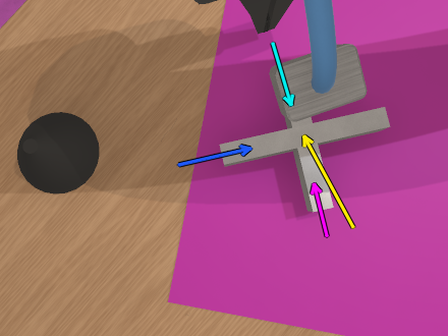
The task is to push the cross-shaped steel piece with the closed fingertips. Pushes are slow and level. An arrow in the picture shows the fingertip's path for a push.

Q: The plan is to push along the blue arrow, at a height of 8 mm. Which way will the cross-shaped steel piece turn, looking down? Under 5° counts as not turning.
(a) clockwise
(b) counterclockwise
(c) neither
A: c
